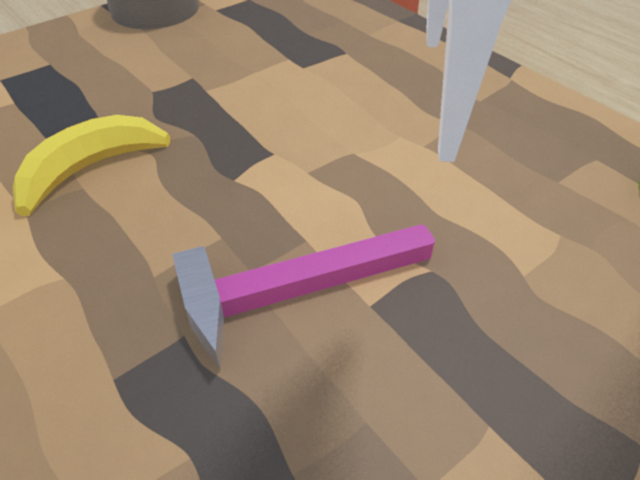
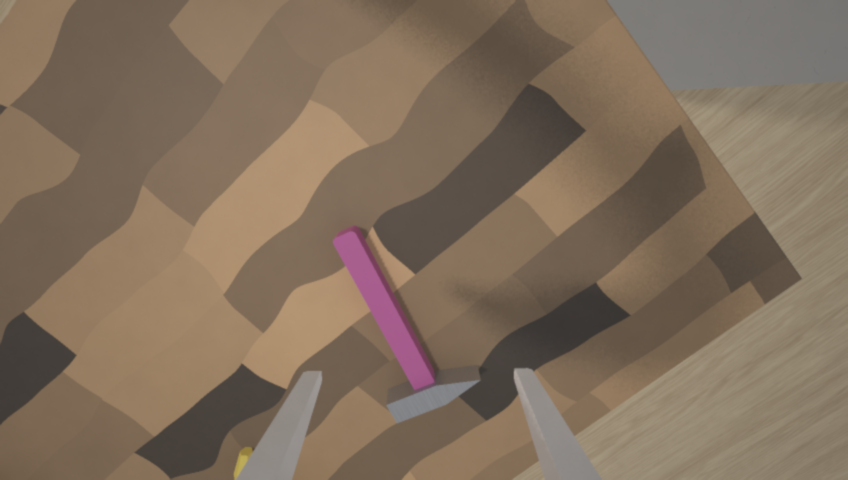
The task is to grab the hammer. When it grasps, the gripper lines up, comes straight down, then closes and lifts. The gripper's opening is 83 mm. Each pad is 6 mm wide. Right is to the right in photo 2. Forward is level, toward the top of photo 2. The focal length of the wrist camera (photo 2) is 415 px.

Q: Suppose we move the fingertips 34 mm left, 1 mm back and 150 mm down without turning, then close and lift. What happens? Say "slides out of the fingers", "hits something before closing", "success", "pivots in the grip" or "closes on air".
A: pivots in the grip

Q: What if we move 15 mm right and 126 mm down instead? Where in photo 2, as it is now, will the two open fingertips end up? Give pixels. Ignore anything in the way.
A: (380, 266) and (496, 265)

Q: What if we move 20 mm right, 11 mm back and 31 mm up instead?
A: (359, 452) and (583, 448)

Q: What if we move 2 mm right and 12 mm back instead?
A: (327, 397) and (515, 395)

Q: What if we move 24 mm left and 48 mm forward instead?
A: (251, 271) and (462, 269)

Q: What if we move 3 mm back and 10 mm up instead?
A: (316, 395) and (519, 393)

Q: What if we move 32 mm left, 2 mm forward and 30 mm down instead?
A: (269, 335) and (436, 333)

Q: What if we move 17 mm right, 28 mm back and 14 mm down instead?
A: (368, 406) and (539, 403)

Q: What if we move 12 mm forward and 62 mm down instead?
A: (344, 287) and (491, 286)
